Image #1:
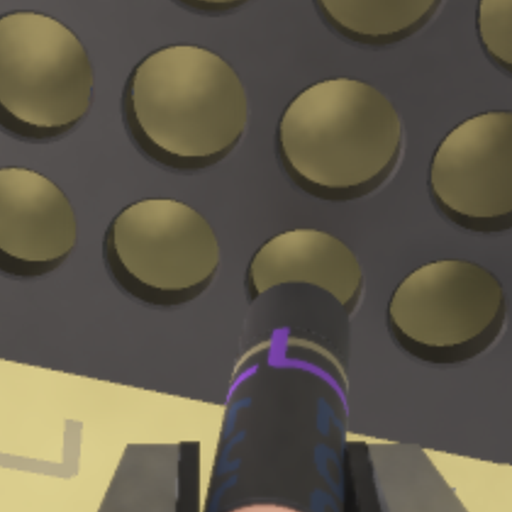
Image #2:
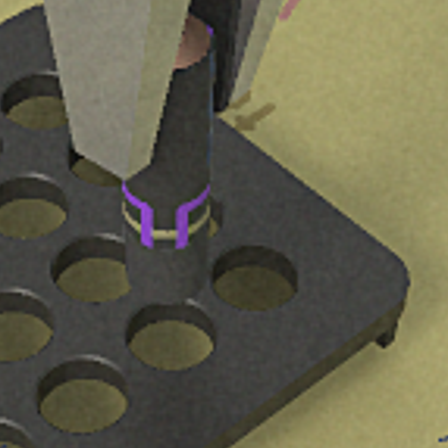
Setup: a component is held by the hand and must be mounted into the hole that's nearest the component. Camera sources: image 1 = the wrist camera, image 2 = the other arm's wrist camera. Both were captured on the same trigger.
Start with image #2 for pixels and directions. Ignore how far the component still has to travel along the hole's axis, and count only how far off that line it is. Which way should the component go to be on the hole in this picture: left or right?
right

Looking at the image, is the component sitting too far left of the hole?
Yes

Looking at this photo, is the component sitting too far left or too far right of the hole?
It's sitting too far left.
